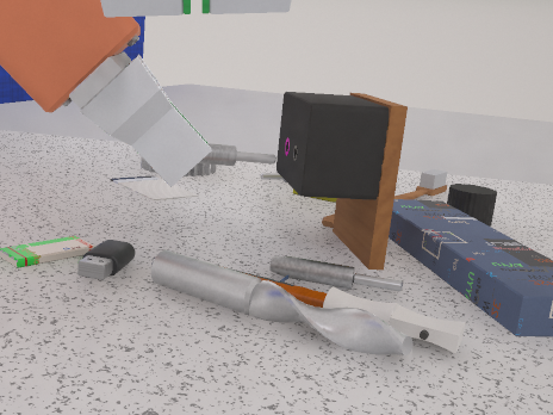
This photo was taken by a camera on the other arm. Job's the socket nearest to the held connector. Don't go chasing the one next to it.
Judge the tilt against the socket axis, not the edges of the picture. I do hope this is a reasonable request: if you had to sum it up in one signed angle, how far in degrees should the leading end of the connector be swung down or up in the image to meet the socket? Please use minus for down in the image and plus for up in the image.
+2°
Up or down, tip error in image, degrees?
Down 2°
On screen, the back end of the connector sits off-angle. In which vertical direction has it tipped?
Up
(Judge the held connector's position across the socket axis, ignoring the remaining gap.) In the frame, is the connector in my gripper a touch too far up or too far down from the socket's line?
down
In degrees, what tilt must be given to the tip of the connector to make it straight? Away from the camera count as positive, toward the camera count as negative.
-8°
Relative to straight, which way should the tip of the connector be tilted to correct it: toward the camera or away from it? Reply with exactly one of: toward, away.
toward
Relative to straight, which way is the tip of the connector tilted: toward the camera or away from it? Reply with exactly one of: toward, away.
away
